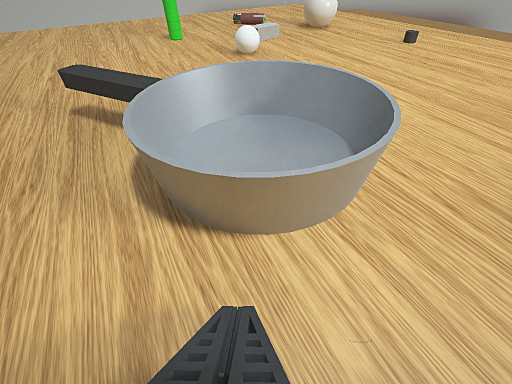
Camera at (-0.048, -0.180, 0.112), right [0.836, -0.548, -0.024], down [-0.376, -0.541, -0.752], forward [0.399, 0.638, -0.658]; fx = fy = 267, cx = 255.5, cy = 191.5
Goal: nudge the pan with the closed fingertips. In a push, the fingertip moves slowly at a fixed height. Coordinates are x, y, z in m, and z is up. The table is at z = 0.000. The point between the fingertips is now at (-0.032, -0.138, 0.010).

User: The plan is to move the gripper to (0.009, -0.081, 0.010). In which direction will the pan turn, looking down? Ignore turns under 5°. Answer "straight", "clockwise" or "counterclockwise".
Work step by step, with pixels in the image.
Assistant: The push goes from (238, 320) to (249, 195).
In the image, it goes mostly up.
The center of mass is at (251, 138). Projected to the push's height, it's at (251, 145).
The push's line passes through the center of mass.
Pushing up, through the center of mass, slides it with almost no turn.
Answer: straight

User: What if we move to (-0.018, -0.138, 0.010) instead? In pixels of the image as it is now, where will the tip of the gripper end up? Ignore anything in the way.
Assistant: (267, 301)

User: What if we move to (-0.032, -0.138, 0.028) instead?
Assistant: (234, 297)

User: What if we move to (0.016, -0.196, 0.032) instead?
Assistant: (511, 368)

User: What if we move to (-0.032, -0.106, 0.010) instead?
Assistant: (201, 258)

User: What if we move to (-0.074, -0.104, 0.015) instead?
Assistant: (96, 301)
